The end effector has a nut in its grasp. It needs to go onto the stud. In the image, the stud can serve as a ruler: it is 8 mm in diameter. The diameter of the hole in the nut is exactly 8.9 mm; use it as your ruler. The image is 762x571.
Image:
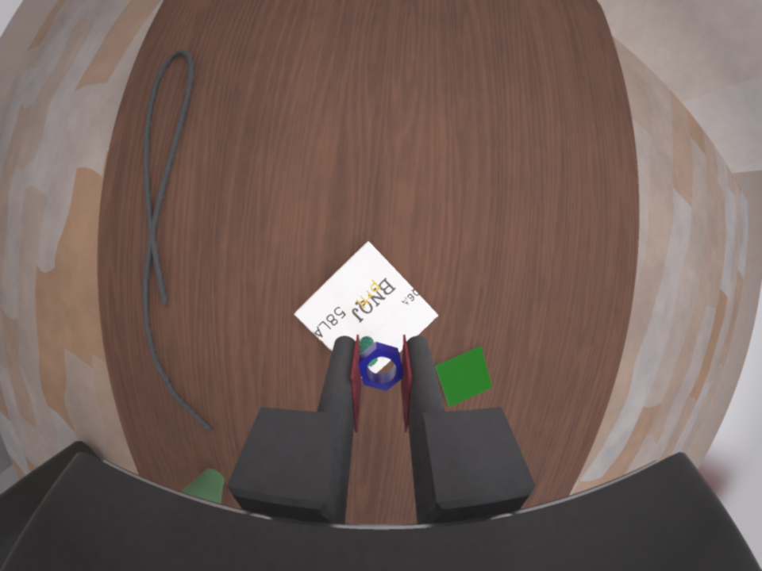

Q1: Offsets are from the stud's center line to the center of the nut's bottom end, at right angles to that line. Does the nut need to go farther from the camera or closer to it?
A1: Farther from the camera, by 12.4 mm.
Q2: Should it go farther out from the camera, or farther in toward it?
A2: Farther out from the camera, 12.4 mm.
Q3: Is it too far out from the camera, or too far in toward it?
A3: Too far in toward the camera, 12.4 mm.
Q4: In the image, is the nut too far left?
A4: No
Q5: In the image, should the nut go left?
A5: Yes
